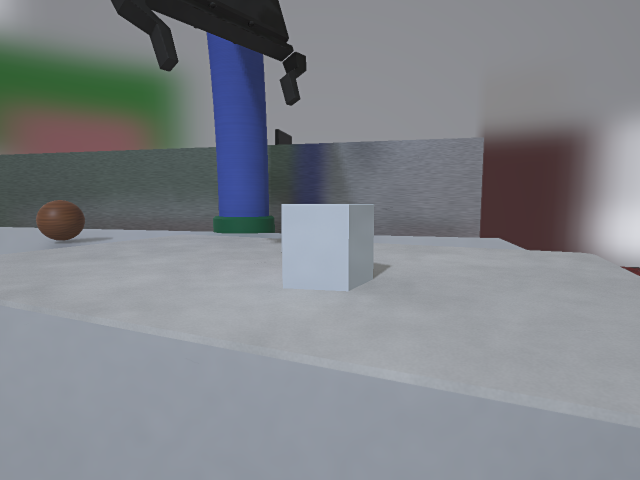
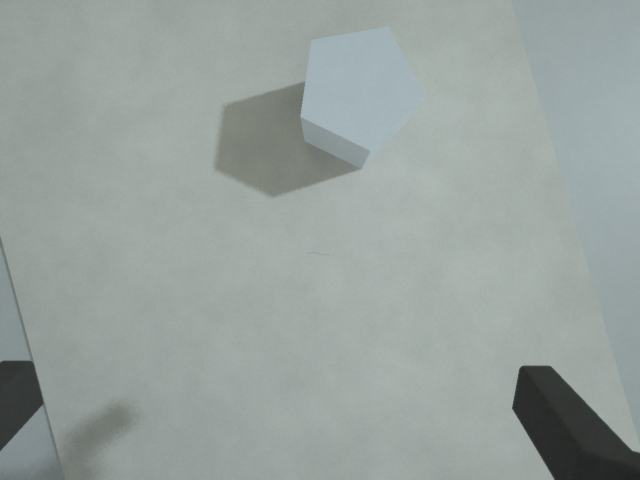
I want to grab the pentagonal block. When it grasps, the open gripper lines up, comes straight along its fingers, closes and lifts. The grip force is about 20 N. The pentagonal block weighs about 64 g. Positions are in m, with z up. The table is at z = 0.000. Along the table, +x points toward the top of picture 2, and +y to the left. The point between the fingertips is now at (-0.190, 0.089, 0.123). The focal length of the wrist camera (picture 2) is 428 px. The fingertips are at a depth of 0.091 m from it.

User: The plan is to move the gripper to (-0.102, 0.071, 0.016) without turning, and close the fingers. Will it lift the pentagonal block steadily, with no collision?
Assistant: Yes.

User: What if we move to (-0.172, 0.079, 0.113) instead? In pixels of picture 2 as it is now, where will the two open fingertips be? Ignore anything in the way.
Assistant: (112, 293) and (540, 297)
